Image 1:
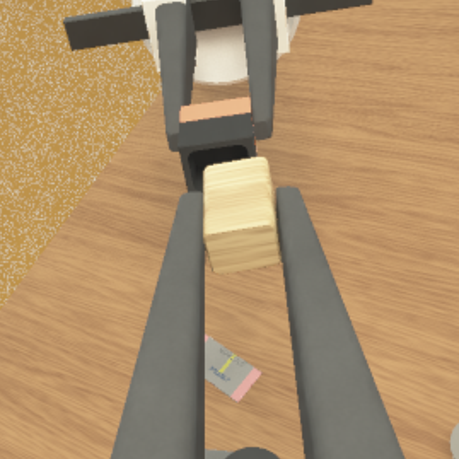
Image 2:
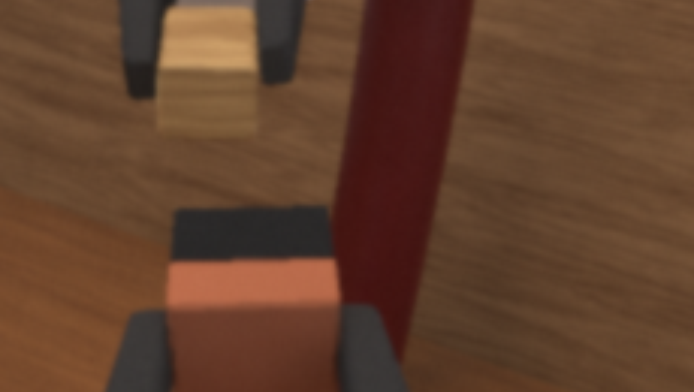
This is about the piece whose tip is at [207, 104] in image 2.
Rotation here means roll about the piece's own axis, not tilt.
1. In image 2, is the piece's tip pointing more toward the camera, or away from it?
Toward

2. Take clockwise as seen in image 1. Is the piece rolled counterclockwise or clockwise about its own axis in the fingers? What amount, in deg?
7.9 deg counterclockwise

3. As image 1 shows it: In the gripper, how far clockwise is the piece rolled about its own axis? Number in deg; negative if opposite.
-7.9
